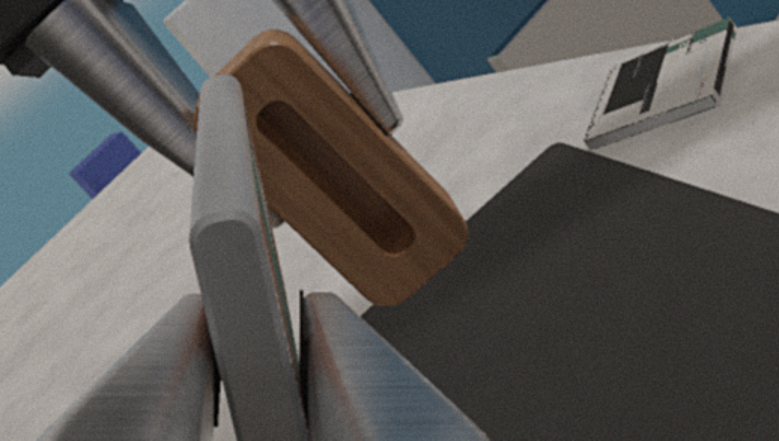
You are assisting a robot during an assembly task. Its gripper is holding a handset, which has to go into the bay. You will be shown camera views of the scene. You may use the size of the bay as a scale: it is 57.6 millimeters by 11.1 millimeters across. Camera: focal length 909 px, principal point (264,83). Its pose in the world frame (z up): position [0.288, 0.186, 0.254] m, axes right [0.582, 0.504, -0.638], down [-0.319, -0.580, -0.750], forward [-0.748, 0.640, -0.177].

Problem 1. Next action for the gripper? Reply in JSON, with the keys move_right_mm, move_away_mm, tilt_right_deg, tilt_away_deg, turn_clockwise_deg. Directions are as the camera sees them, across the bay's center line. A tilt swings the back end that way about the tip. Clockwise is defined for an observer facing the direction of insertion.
{"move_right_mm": 23.9, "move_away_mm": 11.9, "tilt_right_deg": -3, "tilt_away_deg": 2, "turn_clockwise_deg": -32}
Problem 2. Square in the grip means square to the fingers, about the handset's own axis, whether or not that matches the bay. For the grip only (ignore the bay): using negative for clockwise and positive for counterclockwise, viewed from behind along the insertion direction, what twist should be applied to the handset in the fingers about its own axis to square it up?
-11.6°
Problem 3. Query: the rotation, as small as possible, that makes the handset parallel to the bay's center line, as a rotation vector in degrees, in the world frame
[0, 0, -4]
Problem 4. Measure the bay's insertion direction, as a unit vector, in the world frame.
[-0.66, 0.75, 0.01]
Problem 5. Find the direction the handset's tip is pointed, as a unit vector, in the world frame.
[-0.70, 0.71, 0.00]
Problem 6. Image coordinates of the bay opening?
(337,180)
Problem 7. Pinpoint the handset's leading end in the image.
(243,188)
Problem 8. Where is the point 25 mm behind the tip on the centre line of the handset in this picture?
(246,223)
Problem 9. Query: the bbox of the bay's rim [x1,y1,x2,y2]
[255, 102, 415, 254]
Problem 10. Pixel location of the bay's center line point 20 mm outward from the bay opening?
(343,206)
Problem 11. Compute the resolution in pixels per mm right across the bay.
3.7
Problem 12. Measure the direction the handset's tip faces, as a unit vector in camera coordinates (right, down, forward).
[-0.05, -0.19, 0.98]
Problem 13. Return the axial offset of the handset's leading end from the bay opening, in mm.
31
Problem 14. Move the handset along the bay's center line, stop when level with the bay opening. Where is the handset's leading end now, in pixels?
(244,148)
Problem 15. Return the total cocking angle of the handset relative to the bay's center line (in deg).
3.6
